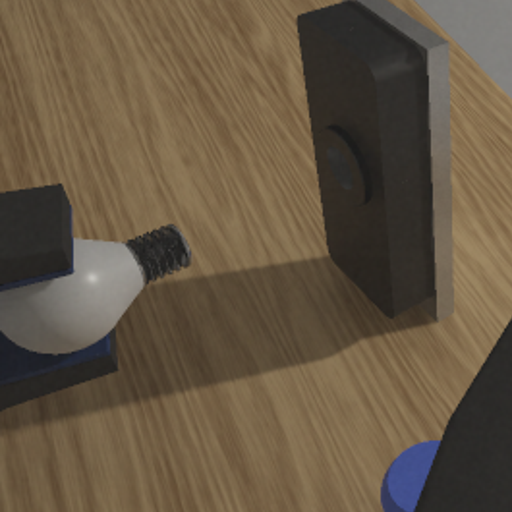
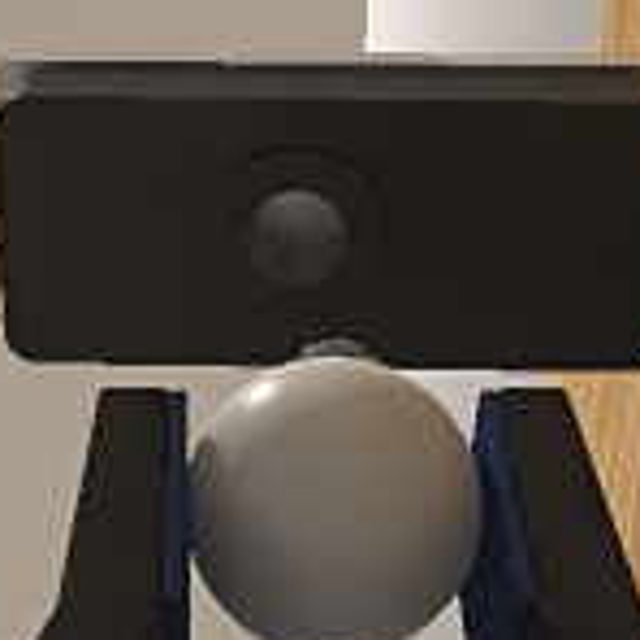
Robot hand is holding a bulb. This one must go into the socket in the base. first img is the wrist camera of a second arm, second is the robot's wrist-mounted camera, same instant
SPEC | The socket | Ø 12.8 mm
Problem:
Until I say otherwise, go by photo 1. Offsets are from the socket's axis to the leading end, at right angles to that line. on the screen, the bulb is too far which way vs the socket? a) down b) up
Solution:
a
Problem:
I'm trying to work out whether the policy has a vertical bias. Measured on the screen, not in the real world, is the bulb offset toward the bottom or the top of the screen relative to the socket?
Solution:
Bottom
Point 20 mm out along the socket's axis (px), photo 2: [298, 296]
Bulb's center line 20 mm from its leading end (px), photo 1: [95, 280]
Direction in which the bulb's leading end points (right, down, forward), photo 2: [0.09, -0.34, 0.94]
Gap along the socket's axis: 43.4 mm
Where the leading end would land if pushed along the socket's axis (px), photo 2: [327, 249]
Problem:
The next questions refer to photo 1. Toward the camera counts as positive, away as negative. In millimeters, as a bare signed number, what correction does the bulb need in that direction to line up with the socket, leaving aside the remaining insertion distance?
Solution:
3.6
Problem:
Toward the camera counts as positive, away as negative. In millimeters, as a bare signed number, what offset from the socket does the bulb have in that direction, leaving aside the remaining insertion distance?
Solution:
-3.6
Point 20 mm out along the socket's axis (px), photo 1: [270, 197]
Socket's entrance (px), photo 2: [296, 239]
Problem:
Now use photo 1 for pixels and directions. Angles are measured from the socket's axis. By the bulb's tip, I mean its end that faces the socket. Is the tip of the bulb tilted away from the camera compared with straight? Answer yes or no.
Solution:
yes
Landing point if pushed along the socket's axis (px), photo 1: [338, 176]
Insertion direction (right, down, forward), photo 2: [0.04, -0.40, 0.92]
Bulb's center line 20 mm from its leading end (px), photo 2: [334, 472]
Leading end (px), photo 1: [180, 244]
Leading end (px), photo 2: [338, 392]
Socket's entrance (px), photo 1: [340, 168]
